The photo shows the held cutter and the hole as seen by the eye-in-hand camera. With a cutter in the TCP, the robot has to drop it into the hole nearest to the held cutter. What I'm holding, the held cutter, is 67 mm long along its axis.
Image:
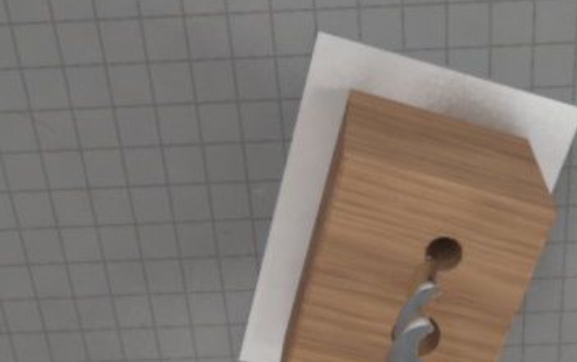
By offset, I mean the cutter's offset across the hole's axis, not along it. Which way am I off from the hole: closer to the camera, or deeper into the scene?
Deeper into the scene.
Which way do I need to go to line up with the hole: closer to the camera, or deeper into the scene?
Closer to the camera.
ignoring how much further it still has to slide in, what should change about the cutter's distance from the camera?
make it closer
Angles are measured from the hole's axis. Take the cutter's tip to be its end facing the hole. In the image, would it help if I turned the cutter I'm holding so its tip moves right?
No
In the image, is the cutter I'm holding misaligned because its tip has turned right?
Yes
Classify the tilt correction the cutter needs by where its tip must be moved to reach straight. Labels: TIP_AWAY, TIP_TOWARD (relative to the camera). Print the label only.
TIP_TOWARD
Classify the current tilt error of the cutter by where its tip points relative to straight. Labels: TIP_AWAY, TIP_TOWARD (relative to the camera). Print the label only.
TIP_AWAY
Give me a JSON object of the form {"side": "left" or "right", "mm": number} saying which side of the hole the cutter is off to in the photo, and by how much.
{"side": "left", "mm": 2.9}
